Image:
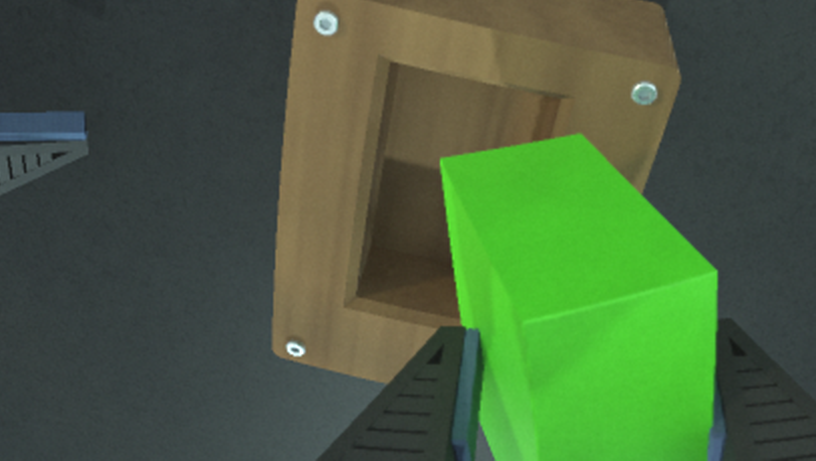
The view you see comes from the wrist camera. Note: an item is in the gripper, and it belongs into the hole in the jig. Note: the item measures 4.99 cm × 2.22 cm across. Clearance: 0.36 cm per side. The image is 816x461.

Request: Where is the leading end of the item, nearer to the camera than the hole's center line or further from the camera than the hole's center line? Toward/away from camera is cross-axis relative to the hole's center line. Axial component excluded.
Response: nearer

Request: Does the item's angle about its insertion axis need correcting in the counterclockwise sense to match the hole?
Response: No.

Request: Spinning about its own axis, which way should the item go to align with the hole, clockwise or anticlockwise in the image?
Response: It should go clockwise.

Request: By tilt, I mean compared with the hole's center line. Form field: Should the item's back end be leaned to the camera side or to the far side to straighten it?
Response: The back end should be leaned 13.5° to the far side.

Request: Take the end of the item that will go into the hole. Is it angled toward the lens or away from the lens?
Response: Away from the lens

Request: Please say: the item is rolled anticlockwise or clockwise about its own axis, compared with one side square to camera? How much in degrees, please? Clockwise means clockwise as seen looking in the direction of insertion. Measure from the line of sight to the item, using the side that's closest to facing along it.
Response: clockwise, 19.4 degrees

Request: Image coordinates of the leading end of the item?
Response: (524, 282)

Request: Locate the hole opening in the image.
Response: (446, 216)

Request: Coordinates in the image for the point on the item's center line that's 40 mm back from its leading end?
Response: (616, 437)

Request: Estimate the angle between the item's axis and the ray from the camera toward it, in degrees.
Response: 35.6 degrees

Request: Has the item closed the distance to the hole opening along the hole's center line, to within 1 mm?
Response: no

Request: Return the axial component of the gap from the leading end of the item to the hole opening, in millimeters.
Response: 18.3 mm

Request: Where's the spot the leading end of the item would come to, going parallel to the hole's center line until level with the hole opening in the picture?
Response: (528, 213)
